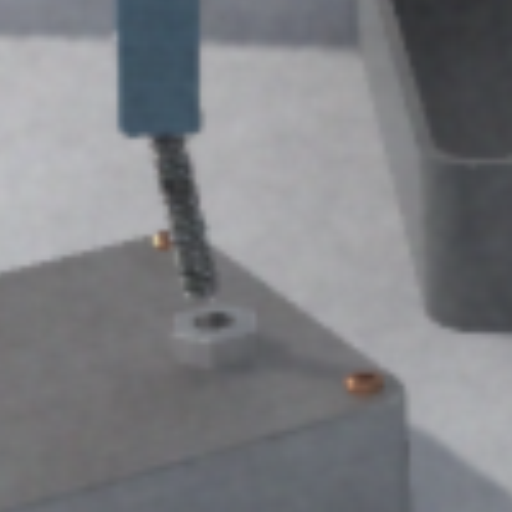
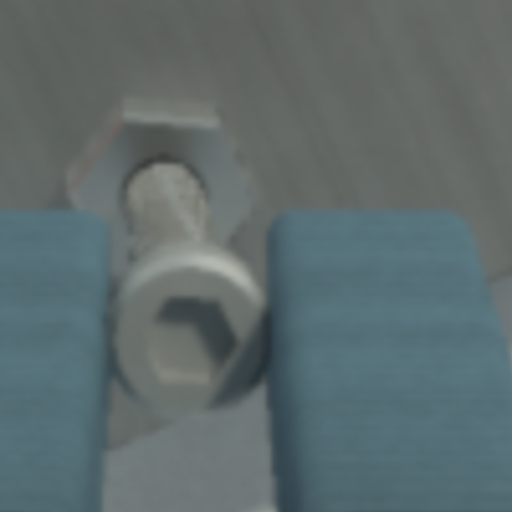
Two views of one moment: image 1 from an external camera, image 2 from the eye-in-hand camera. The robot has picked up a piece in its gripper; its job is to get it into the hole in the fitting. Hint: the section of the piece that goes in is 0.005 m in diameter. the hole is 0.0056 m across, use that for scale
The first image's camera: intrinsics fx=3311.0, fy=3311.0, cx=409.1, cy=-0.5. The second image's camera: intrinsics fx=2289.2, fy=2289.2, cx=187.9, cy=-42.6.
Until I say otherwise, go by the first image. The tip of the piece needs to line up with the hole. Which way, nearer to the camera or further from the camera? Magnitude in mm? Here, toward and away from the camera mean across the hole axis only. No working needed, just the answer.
0 mm
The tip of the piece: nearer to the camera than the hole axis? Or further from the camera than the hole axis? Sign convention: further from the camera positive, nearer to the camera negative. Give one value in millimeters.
0
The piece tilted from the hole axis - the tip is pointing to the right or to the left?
Right
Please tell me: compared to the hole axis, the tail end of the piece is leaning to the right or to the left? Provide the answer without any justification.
Left
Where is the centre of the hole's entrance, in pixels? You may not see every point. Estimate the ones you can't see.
[213, 321]
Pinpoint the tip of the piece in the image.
[202, 294]
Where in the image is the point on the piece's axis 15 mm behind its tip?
[178, 189]
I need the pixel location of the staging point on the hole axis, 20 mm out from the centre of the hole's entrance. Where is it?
[202, 178]
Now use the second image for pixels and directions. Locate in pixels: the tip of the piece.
[164, 201]
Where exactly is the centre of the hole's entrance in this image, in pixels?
[163, 199]
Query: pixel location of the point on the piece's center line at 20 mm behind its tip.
[176, 265]
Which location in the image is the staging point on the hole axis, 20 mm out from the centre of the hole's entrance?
[173, 311]
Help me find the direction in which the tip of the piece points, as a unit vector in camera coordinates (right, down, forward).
[-0.04, -0.06, 1.00]
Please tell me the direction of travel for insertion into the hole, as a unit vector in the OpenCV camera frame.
[-0.04, -0.20, 0.98]
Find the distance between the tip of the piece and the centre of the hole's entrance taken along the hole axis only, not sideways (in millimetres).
4 mm
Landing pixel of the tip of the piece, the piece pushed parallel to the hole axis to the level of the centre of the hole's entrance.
[162, 182]
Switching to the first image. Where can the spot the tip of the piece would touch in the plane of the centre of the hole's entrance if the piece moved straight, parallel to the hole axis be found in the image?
[204, 322]
